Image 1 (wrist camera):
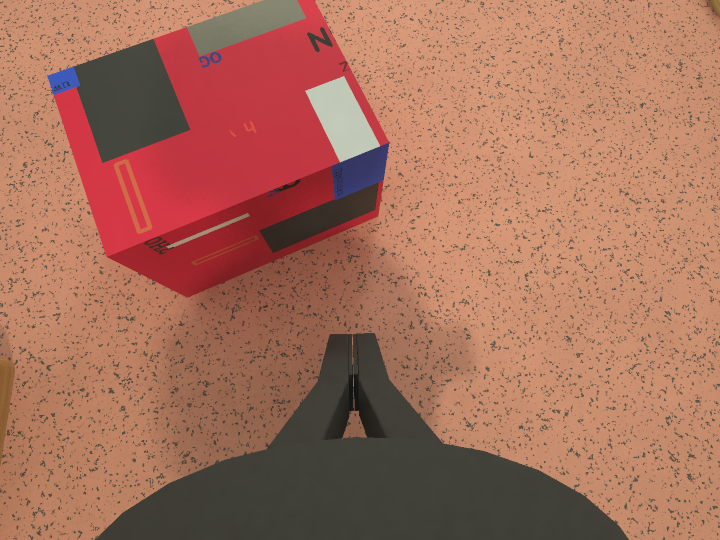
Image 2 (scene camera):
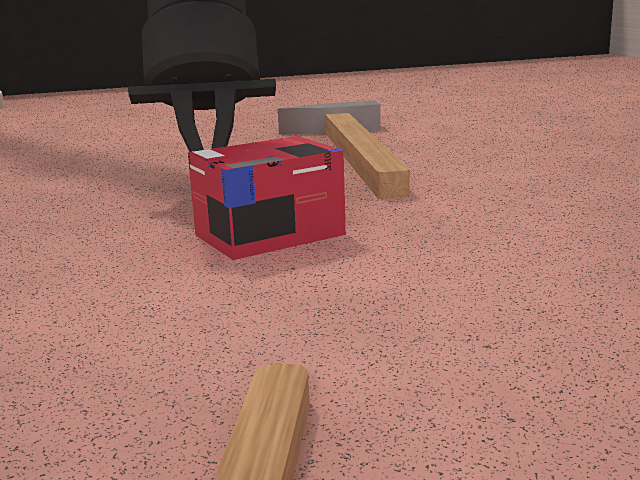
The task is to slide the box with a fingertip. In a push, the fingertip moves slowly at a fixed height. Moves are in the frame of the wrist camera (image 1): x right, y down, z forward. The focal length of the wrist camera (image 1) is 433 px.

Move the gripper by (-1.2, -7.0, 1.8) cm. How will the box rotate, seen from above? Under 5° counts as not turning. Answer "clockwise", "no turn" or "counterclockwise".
counterclockwise

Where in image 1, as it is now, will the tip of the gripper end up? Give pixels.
(317, 130)
